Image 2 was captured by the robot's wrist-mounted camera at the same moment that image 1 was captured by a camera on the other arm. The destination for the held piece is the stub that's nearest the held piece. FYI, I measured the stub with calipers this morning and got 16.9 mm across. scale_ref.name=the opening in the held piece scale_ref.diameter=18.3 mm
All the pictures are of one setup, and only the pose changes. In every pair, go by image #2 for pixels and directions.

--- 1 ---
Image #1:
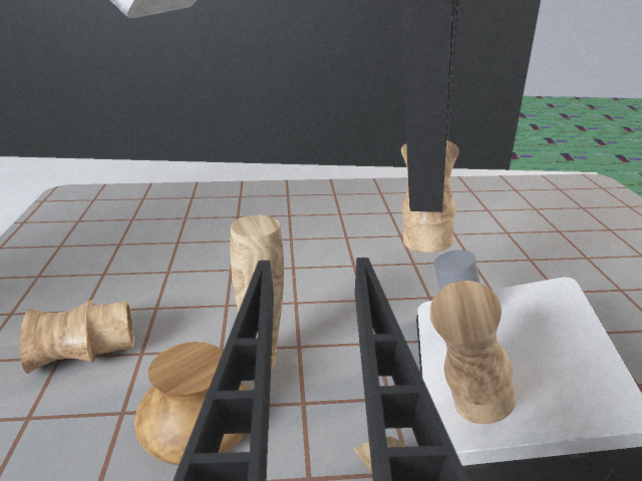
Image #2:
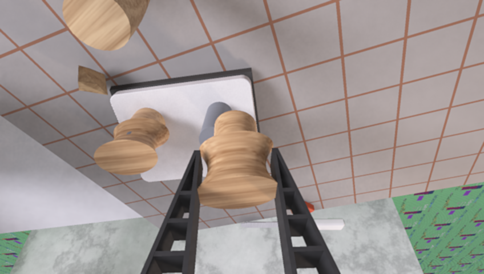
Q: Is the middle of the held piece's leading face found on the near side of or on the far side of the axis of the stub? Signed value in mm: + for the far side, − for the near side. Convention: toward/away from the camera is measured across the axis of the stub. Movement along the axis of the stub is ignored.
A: -12.8

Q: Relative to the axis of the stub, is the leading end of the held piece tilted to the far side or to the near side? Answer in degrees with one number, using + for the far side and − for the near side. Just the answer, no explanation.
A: -12

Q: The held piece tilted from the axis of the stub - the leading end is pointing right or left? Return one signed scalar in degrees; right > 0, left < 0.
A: -5

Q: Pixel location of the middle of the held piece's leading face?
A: [235, 126]

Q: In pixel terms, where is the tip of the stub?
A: [214, 140]

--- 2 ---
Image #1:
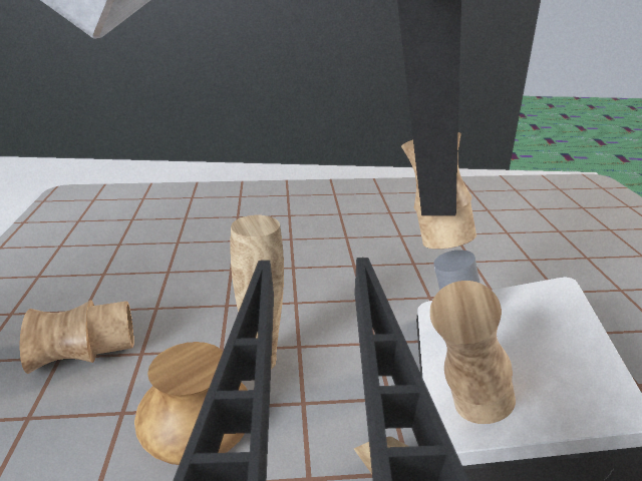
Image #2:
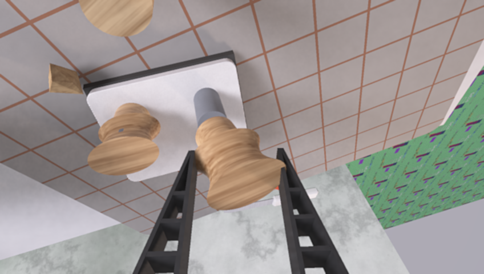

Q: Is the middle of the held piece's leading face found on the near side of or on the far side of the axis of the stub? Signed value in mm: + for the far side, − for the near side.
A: 0.0

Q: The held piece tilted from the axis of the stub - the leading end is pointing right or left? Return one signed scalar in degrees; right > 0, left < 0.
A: -11

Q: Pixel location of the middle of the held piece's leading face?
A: [215, 134]

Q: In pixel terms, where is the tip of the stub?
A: [213, 125]

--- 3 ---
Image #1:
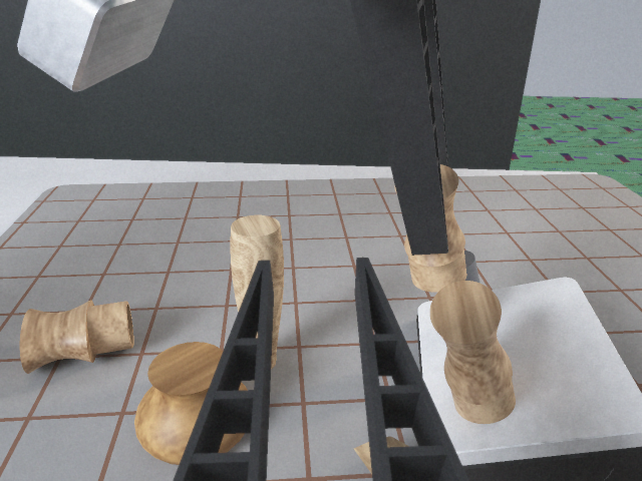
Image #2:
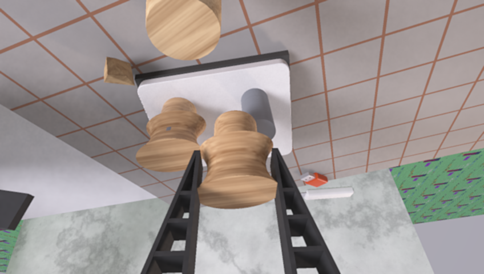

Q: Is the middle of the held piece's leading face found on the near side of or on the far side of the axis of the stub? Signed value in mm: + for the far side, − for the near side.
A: -6.5

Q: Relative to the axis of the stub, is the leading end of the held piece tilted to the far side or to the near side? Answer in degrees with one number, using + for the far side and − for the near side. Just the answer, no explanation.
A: -5

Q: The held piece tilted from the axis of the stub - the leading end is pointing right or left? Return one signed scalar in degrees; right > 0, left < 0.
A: 2

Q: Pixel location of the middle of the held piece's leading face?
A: [235, 126]

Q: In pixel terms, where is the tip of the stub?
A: [260, 132]

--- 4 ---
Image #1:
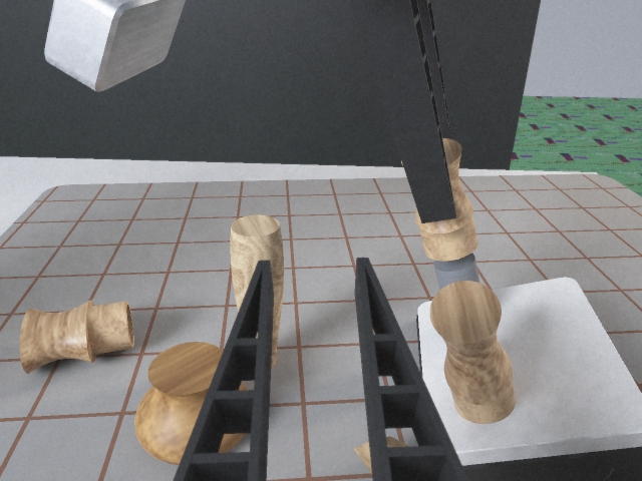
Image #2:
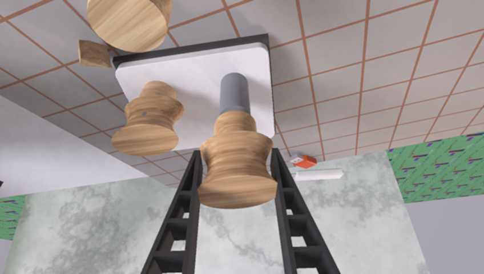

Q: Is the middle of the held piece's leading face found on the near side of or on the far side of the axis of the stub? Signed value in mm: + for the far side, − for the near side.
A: 0.0

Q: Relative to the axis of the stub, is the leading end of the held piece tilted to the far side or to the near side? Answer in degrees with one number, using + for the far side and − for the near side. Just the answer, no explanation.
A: 0

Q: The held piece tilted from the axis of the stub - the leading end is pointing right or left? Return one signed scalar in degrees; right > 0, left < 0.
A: 0

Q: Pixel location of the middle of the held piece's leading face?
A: [235, 126]

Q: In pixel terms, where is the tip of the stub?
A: [235, 118]
